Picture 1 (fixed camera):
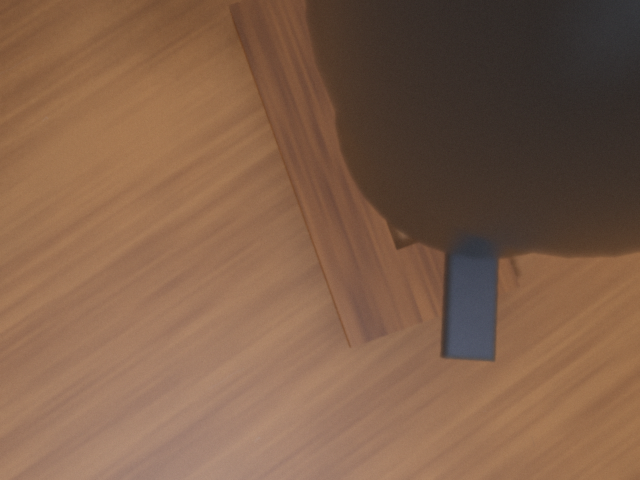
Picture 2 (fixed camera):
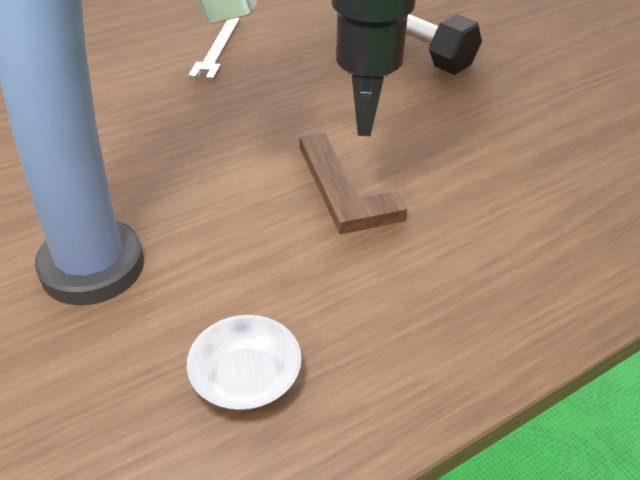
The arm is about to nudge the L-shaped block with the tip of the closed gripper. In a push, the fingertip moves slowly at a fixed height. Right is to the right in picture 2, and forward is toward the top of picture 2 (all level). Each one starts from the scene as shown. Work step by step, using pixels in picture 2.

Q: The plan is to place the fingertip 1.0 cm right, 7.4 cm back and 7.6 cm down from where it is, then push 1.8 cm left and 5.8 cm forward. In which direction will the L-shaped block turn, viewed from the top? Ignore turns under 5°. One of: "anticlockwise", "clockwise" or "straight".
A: Center of mass: (342, 186)
Path: (374, 251) to (352, 208)
The line of the push goes through the center of mass.
That leaves almost no lever to turn it.
Answer: straight

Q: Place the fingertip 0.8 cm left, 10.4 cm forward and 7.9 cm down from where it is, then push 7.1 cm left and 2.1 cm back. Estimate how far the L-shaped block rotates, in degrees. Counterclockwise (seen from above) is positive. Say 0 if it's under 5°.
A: Center of mass: (342, 186)
Path: (348, 137) to (282, 149)
Looking along the push, its line passes 8.2 cm right of the center of mass.
Pushing on the right turns it counterclockwise.
Answer: 25

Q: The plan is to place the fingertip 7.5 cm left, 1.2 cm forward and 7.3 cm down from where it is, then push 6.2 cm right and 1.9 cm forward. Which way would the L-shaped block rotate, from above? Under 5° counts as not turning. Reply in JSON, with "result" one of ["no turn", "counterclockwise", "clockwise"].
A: Center of mass: (342, 186)
Path: (284, 187) to (346, 176)
Looking along the push, its line passes 1.2 cm left of the center of mass.
Pushing on the left turns it clockwise.
Answer: {"result": "clockwise"}
